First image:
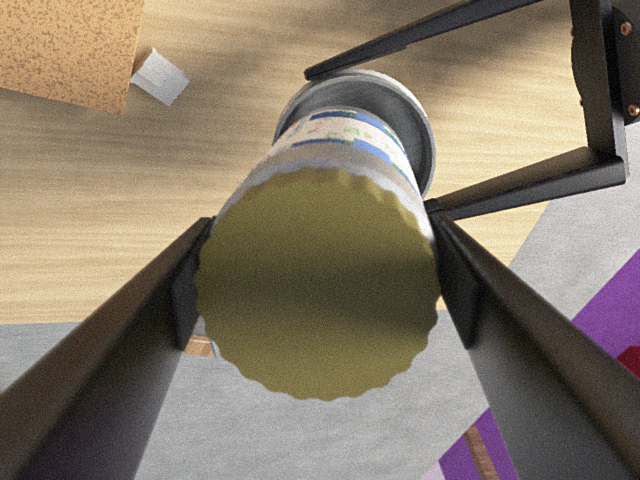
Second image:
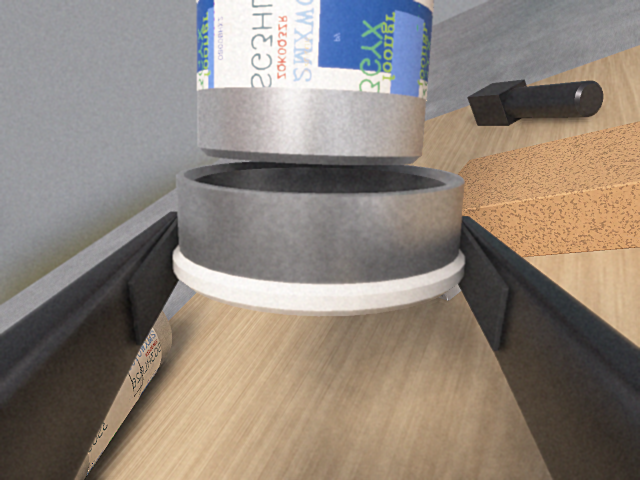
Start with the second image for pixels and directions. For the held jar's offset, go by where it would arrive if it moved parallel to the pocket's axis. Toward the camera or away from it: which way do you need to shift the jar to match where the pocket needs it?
Toward
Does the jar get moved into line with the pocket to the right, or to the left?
right
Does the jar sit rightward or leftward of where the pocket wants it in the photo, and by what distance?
Leftward, 3 mm
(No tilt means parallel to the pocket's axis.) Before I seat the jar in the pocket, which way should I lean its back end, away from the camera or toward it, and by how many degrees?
Toward the camera, by 2 degrees.
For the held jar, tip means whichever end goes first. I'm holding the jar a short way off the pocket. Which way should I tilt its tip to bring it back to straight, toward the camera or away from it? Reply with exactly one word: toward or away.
away
